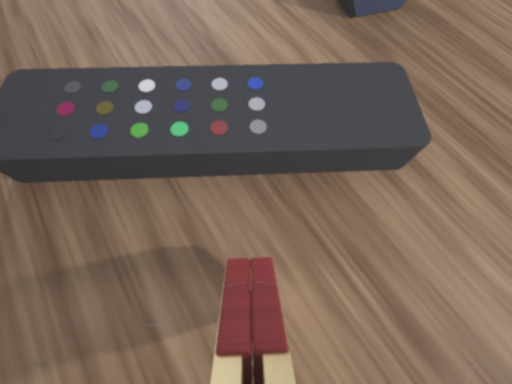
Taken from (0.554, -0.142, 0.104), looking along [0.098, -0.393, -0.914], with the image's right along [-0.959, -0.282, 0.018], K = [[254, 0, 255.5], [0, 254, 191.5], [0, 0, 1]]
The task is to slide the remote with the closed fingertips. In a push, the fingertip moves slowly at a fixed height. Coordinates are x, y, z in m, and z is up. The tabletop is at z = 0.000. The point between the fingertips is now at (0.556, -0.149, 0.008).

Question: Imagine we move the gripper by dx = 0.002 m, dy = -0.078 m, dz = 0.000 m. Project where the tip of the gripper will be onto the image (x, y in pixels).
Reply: (292, 116)

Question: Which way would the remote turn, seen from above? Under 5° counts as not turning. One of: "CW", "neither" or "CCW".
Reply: CCW

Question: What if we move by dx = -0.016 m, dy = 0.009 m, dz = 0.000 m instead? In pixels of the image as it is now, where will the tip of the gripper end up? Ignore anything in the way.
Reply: (288, 325)

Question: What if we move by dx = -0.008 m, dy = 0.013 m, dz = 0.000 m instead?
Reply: (261, 331)
